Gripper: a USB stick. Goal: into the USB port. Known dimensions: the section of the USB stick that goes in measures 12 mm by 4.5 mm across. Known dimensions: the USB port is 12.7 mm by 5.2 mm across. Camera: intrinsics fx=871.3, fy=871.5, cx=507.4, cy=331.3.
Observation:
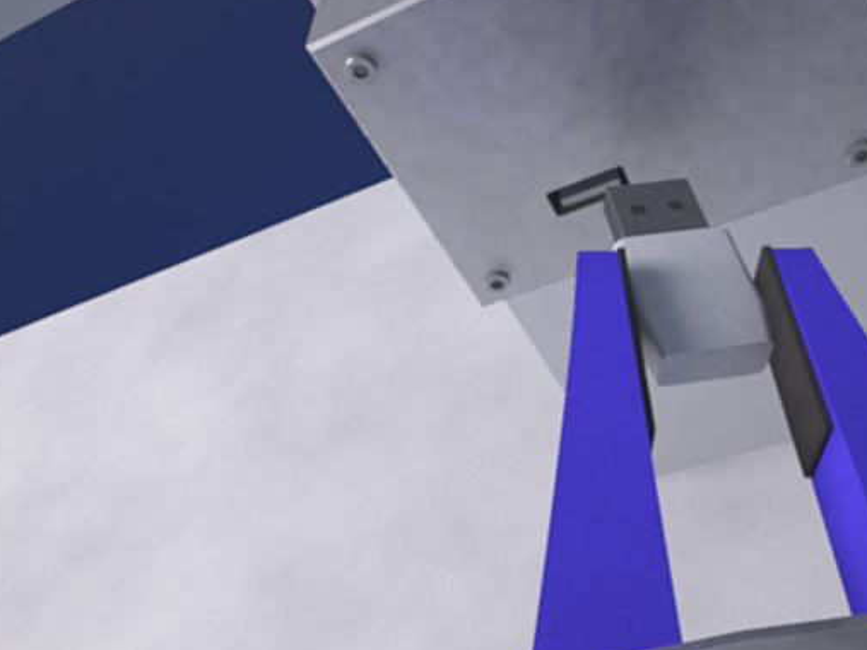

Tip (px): (644, 193)
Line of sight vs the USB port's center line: 37 deg
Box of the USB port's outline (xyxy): [544, 164, 633, 217]
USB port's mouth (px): (588, 191)
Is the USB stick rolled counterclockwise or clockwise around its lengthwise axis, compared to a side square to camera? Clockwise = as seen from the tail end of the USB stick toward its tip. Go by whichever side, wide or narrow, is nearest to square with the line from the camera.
Clockwise
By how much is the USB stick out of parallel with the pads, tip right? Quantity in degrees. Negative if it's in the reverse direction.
-9
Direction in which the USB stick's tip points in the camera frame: [-0.16, -0.75, 0.65]
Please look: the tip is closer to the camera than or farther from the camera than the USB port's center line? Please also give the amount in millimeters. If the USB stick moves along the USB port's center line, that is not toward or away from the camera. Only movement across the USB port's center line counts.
5 mm closer
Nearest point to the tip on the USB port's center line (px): (593, 227)
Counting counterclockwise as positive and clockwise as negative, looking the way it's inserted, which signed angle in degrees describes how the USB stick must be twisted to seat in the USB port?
24°
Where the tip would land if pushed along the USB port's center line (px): (637, 158)
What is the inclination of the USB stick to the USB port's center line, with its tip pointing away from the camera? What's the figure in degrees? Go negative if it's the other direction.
-5
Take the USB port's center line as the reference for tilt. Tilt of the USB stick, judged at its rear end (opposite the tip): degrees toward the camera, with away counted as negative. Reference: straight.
-5°
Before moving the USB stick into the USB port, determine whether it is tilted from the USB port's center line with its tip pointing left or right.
Left
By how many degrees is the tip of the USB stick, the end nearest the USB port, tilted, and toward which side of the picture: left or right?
7° to the left
